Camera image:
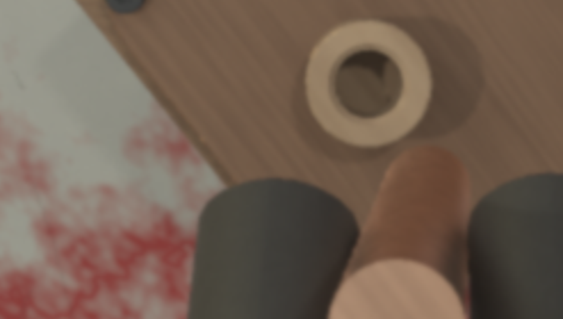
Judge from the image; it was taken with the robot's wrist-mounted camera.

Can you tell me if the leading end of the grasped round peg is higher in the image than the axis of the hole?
no
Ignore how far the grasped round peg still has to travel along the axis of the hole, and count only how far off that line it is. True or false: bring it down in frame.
False
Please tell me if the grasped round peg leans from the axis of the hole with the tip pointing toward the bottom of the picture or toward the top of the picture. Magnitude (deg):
0.3° up
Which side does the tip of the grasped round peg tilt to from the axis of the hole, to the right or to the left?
right
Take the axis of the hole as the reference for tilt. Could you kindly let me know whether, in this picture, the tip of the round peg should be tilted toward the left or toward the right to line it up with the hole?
The tip should be tilted toward the left.
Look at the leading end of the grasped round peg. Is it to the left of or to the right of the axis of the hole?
right
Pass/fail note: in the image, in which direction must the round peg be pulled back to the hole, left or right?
Left
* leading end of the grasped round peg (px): [427, 188]
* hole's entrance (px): [369, 84]
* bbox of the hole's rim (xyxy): [334, 50, 403, 119]
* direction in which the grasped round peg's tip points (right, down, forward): [0.02, -0.21, 0.98]
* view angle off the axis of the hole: 5.2°
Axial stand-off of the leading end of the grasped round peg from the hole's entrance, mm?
Unclear when looking along the axis: about 58 to 83 mm. A look from the side would help.
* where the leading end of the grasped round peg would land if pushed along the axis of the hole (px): [389, 111]
